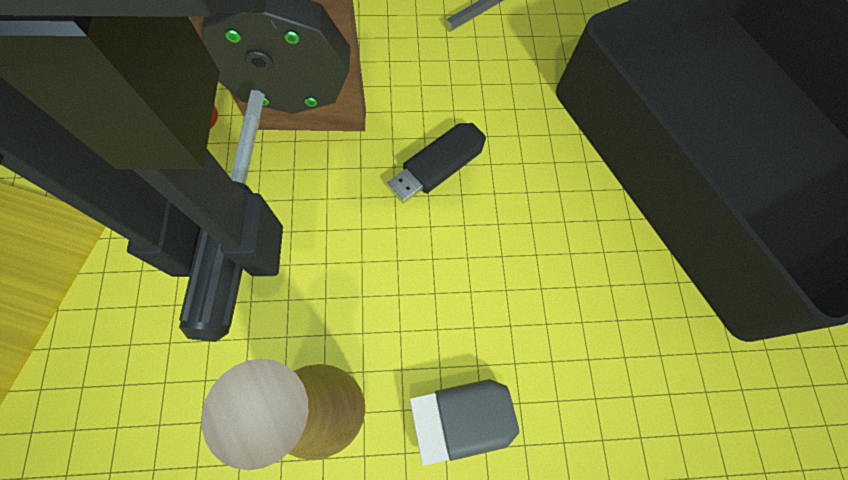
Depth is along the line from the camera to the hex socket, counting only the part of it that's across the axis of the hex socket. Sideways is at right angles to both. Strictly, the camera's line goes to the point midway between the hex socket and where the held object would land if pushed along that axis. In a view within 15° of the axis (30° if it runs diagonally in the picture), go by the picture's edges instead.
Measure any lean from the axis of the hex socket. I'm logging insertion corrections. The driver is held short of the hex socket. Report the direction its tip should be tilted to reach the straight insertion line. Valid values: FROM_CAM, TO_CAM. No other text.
FROM_CAM
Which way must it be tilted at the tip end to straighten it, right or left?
left
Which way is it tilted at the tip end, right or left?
right
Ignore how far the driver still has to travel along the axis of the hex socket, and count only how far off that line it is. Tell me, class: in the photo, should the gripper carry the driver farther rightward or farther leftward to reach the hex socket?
It should carry it farther leftward.
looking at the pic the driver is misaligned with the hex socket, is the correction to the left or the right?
to the left
